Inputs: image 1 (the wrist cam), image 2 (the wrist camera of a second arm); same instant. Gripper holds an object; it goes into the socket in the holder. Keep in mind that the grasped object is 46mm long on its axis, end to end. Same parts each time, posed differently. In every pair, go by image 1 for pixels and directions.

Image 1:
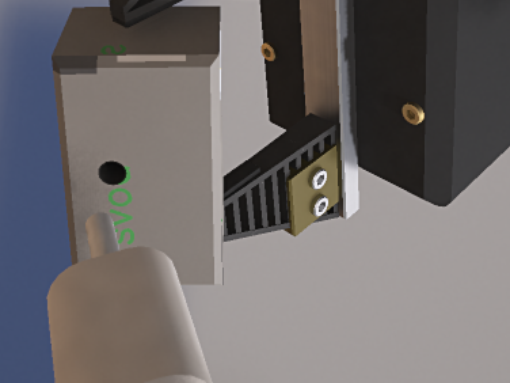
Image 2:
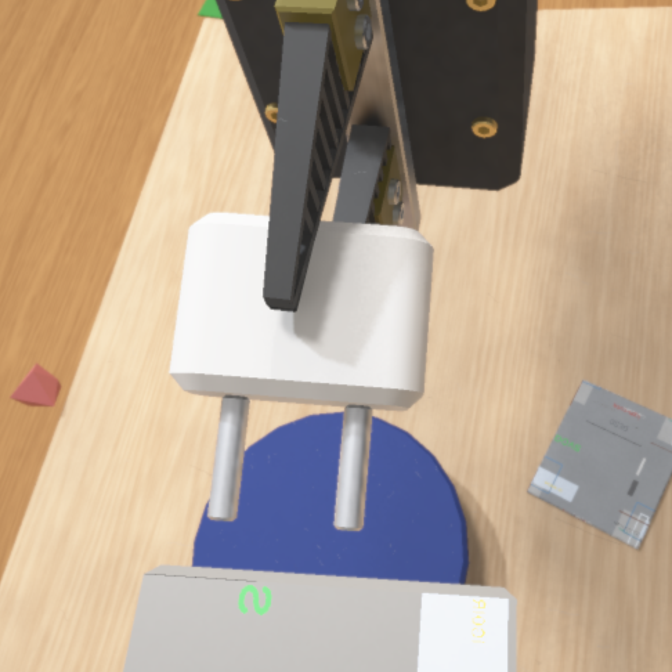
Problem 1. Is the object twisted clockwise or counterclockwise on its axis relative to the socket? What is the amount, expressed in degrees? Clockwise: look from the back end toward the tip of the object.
7° counterclockwise
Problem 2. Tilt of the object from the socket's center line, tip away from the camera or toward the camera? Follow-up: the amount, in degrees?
5° away
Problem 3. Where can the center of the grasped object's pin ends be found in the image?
[109, 269]
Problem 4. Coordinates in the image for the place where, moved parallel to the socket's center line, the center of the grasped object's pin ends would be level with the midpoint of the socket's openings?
[116, 232]
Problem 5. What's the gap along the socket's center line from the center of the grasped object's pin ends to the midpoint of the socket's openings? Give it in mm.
9.3 mm

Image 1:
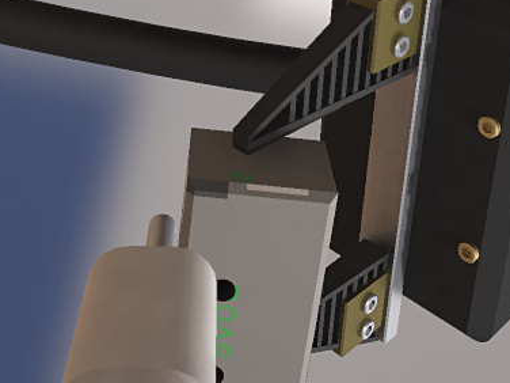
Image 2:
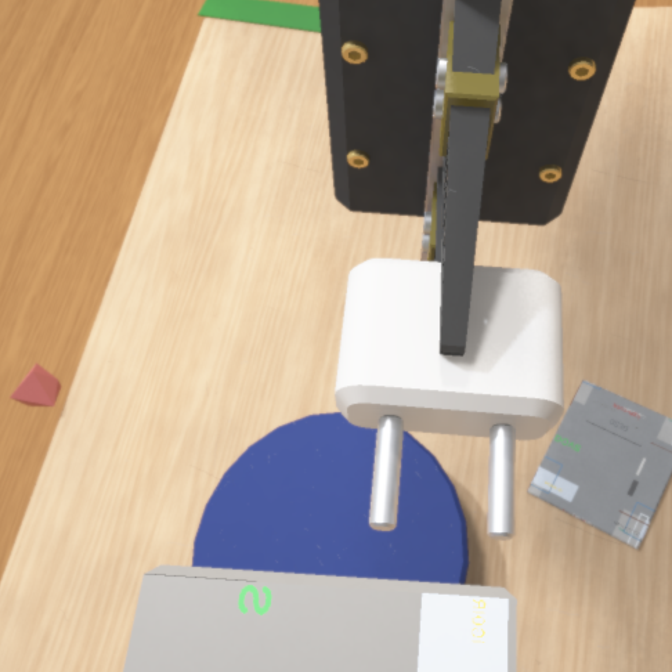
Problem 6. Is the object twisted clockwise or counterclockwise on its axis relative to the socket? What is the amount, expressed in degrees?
6° counterclockwise
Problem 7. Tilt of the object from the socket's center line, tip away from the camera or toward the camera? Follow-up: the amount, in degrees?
0°
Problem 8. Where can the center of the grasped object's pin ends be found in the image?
[162, 274]
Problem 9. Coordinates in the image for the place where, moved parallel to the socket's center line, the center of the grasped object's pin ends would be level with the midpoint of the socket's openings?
[167, 233]
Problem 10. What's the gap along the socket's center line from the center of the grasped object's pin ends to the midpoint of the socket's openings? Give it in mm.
11.8 mm

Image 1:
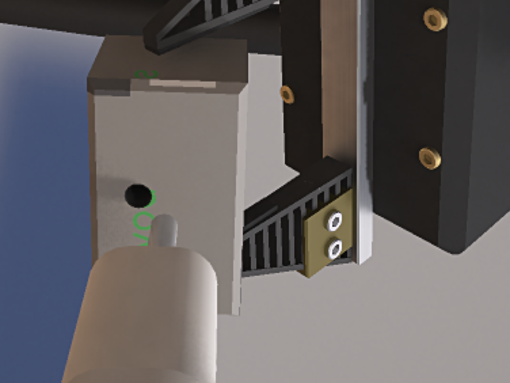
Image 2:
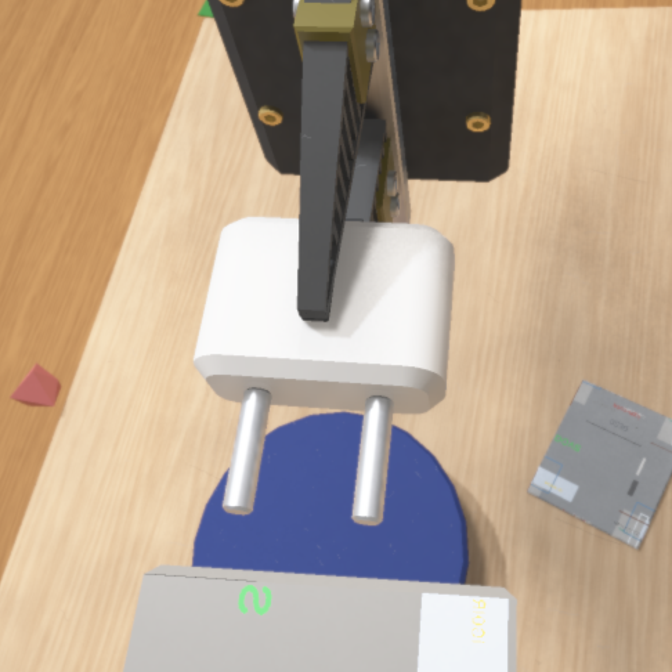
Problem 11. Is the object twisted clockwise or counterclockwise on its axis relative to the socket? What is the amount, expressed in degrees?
0°
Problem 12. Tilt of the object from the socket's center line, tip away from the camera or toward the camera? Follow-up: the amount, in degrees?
1° away
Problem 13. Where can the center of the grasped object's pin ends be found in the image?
[164, 274]
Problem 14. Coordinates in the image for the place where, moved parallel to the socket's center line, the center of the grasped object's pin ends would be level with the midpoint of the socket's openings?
[169, 240]
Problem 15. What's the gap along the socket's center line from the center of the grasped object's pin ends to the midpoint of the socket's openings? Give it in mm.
9.4 mm

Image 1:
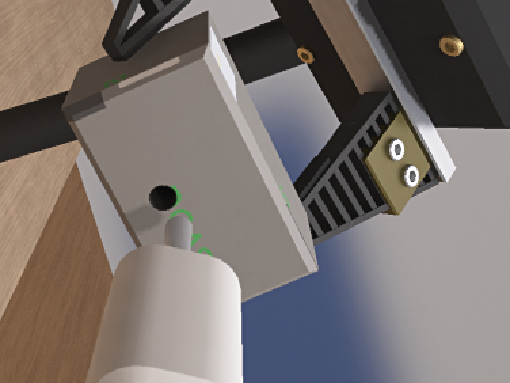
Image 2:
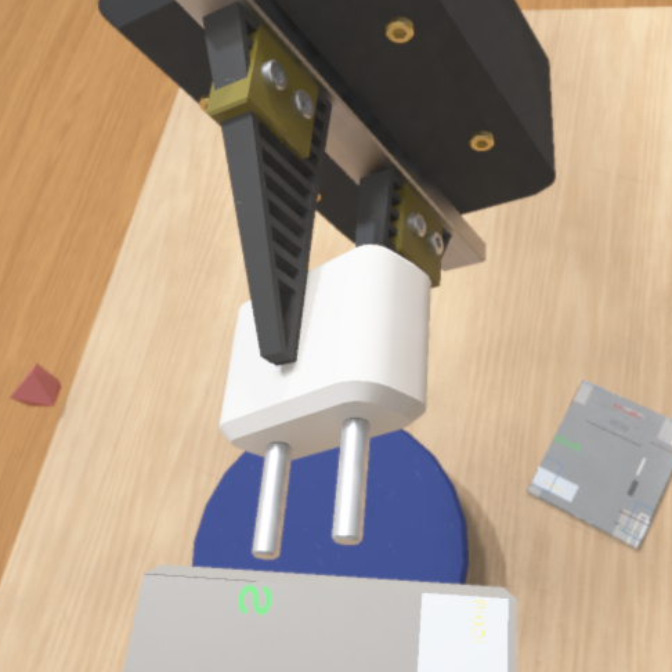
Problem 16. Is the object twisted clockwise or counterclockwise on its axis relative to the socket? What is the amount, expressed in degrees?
40° clockwise
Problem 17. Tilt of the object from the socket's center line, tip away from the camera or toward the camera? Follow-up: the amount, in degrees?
2° toward
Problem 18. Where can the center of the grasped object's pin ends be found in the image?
[165, 274]
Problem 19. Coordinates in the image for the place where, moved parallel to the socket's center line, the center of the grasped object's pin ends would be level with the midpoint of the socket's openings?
[167, 252]
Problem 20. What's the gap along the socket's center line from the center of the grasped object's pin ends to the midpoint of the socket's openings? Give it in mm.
6.6 mm

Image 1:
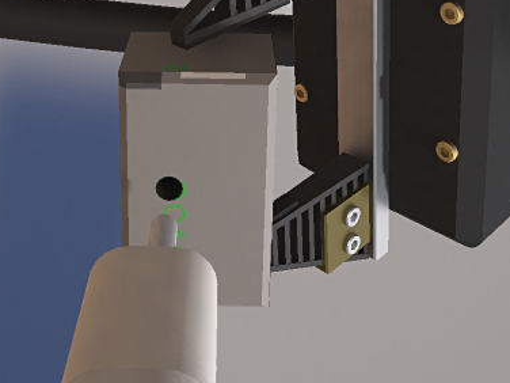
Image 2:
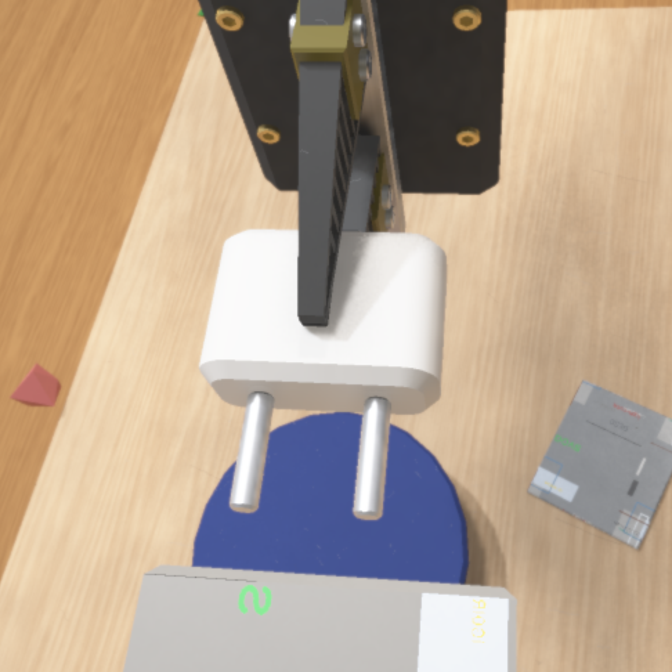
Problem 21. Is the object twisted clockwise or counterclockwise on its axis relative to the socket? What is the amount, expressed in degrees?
0°
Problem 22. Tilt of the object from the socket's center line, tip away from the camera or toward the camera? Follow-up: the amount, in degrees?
0°
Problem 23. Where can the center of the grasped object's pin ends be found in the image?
[164, 274]
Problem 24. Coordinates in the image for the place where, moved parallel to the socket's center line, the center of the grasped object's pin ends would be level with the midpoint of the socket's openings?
[169, 235]
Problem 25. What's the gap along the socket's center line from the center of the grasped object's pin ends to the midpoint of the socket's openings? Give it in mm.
11.1 mm
